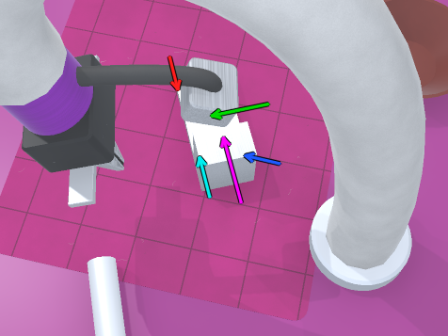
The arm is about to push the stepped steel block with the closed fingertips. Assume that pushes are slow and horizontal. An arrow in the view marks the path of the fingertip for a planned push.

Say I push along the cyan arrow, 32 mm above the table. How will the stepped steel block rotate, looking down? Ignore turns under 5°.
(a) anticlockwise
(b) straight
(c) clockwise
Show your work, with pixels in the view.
The push goes from (209, 196) to (199, 157).
In the view, it goes mostly up.
The center of mass is at (218, 141). Projected to the push's height, it's at (218, 135).
The push's line passes left of the center of mass.
Pushing up, left of the center of mass, turns it clockwise.
Answer: c
